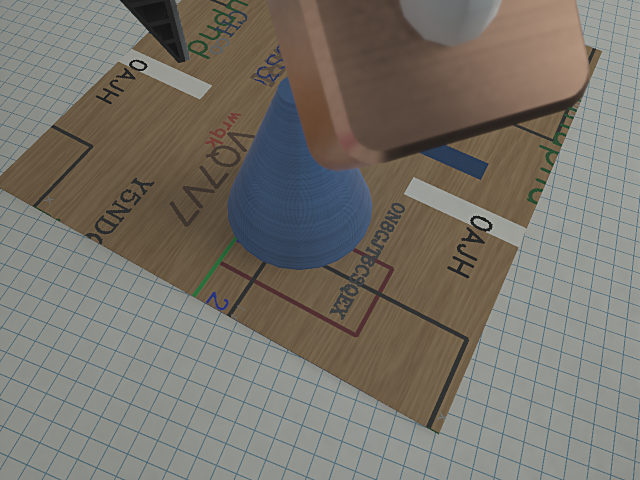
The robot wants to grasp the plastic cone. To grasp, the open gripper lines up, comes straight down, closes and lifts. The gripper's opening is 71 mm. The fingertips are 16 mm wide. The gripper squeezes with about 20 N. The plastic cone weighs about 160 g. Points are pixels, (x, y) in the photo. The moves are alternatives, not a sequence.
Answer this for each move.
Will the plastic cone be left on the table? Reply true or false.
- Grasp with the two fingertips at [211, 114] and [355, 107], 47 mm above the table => true
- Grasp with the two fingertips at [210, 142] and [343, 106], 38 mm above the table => true
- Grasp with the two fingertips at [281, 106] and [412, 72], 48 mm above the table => true
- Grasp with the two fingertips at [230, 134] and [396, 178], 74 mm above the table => true
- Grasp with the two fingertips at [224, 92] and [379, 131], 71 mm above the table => false
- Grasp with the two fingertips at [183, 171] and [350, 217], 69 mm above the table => true
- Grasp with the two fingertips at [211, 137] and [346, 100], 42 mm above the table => true
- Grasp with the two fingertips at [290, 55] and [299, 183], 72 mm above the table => false
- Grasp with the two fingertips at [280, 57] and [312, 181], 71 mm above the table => false
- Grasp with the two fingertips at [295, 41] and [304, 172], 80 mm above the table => false
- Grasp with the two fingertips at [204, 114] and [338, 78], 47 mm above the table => true
